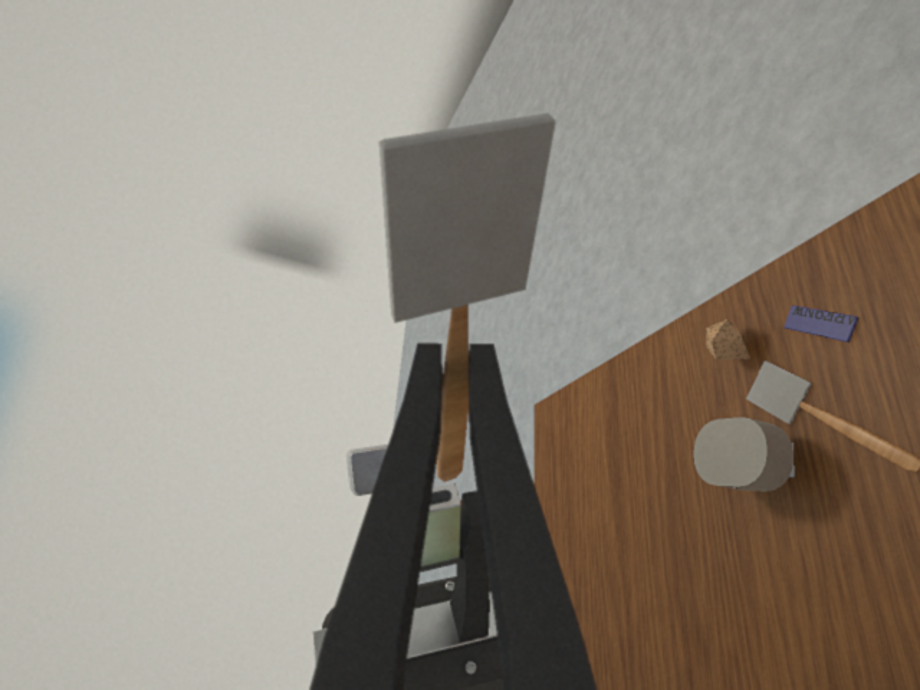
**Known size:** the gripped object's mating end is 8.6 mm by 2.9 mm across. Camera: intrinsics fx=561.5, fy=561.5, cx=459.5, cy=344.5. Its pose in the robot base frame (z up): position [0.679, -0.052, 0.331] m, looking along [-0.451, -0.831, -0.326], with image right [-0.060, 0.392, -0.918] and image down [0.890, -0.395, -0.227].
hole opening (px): (436, 497)
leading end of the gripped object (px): (449, 477)
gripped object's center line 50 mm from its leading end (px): (455, 383)
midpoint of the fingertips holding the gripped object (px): (455, 362)
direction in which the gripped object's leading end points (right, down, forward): [-0.04, 0.66, 0.75]
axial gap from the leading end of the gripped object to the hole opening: 9.1 mm
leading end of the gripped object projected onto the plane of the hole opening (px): (449, 493)

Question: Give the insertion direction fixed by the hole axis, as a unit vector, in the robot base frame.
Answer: [0.35, -0.86, -0.37]

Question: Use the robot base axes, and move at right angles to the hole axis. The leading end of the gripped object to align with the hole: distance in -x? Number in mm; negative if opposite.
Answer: -1.7

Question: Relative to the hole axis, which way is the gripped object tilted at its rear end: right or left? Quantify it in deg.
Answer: right, 1°

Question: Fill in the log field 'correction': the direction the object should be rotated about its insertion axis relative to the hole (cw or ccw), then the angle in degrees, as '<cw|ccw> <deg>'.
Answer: cw 7

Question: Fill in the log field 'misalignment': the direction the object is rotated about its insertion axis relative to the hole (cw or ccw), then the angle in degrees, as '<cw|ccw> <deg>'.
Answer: ccw 7

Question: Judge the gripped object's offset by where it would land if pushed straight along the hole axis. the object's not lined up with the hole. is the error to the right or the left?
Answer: to the right

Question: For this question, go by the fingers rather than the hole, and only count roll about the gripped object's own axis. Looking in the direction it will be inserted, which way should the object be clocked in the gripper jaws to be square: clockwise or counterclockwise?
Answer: Clockwise

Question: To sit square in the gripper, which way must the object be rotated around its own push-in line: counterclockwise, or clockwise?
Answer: It must be rotated clockwise, by 22 degrees.

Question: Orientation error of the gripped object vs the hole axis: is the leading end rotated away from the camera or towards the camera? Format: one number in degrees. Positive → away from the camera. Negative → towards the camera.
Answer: 6

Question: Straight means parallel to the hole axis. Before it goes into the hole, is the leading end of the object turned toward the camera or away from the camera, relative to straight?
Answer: away

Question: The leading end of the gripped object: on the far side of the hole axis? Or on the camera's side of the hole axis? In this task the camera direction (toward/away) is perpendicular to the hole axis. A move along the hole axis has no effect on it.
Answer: far side

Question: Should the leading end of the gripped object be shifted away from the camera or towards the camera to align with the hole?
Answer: towards

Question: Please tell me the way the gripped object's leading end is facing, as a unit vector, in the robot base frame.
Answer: [0.25, -0.90, -0.35]
